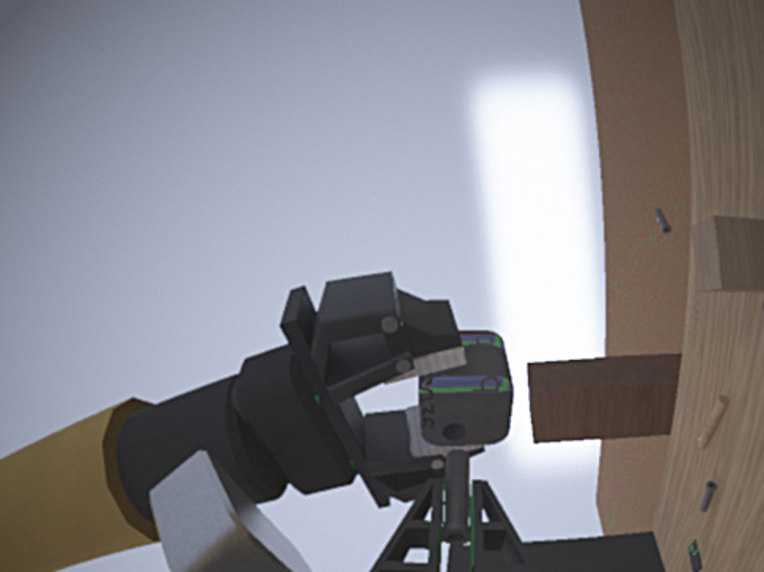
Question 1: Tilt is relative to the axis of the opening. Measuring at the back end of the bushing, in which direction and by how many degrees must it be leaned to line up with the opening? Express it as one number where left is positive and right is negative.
-4°
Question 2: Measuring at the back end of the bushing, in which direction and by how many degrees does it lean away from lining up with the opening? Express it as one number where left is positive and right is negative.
+4°
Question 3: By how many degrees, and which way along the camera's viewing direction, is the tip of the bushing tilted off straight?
4° toward the camera
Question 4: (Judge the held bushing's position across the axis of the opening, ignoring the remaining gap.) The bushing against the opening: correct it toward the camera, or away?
toward the camera
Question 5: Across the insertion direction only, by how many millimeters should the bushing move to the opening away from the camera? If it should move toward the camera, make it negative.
-6.2 mm
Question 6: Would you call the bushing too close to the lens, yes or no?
No
